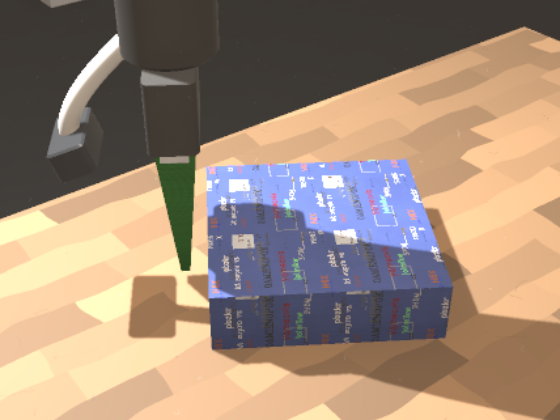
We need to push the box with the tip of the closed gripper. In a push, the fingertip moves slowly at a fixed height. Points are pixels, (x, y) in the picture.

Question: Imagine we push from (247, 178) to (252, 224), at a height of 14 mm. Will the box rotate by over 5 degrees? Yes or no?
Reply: Yes
